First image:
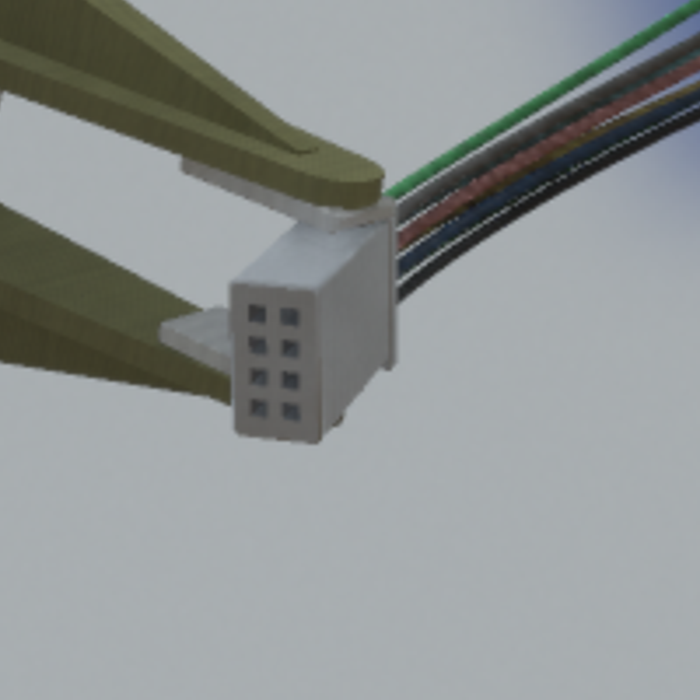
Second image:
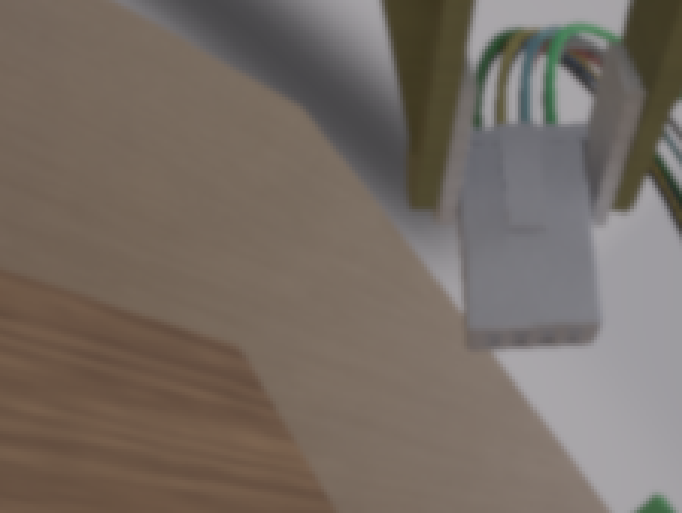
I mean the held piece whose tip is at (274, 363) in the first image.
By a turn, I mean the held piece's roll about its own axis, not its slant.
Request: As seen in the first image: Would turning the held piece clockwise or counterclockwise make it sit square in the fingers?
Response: Clockwise
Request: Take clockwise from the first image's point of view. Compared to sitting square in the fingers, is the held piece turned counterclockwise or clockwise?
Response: Counterclockwise
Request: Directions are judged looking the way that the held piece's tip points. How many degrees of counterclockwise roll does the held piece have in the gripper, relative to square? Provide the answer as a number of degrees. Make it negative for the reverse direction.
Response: -9
